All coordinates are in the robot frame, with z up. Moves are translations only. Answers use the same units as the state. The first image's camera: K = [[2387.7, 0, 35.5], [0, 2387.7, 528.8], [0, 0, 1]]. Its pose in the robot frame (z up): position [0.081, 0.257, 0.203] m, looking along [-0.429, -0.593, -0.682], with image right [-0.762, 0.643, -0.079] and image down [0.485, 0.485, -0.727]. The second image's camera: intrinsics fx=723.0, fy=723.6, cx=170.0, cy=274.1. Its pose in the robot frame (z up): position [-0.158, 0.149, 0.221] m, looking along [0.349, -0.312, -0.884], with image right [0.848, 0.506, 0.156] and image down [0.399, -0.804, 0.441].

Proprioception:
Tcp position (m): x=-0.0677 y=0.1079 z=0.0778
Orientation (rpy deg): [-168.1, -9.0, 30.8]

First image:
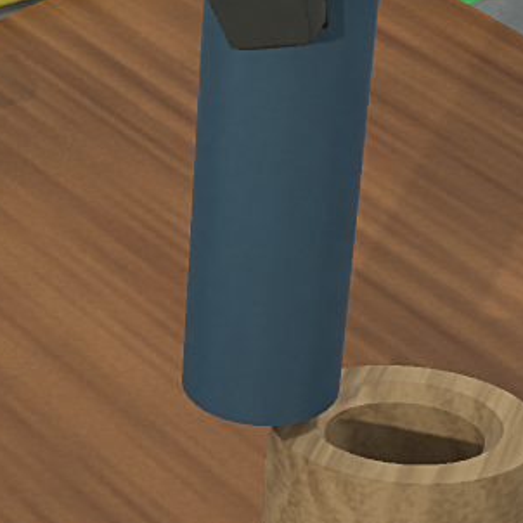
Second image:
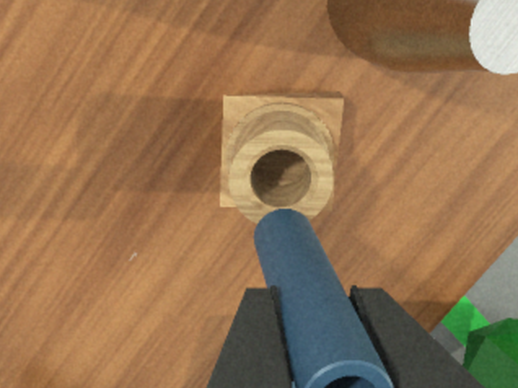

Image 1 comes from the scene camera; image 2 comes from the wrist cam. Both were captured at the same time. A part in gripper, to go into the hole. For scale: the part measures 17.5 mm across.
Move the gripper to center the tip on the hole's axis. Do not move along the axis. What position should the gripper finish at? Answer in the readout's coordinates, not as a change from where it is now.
x=-0.0774 y=0.1209 z=0.0773
